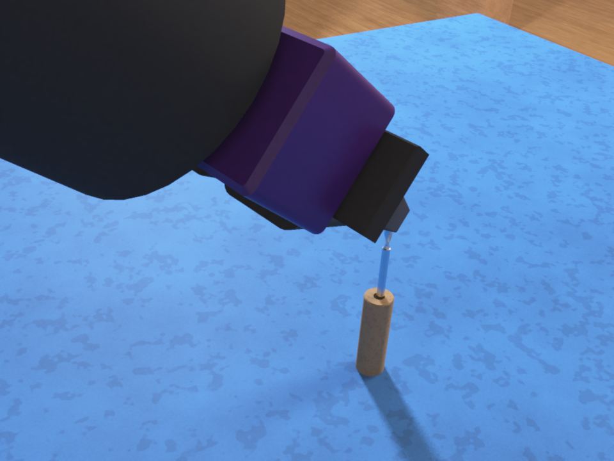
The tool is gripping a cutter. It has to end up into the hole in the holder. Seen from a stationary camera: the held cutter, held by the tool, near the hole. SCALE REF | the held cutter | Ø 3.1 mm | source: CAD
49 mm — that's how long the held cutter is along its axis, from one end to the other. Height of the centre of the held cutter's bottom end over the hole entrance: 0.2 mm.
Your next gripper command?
It's lined up and straight, so push it straight in.

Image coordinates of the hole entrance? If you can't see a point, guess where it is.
(379, 296)

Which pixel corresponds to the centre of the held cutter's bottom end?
(380, 295)

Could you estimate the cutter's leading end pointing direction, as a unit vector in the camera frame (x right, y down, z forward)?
[-0.05, 0.84, 0.54]

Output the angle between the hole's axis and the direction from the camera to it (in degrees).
53

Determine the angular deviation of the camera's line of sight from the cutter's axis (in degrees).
53

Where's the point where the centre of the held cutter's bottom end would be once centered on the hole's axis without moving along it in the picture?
(379, 295)

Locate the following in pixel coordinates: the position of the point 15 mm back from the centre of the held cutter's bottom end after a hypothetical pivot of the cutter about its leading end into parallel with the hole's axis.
(384, 263)
